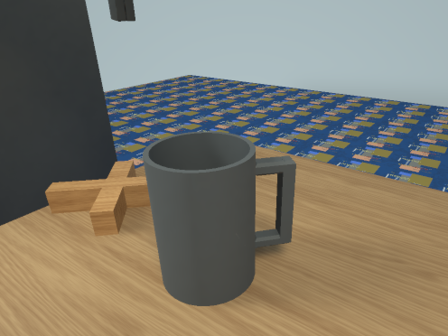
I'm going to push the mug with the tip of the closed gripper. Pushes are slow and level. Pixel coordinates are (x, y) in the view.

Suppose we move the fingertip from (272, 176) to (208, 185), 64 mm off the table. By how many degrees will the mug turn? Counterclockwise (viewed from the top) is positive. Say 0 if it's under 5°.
18
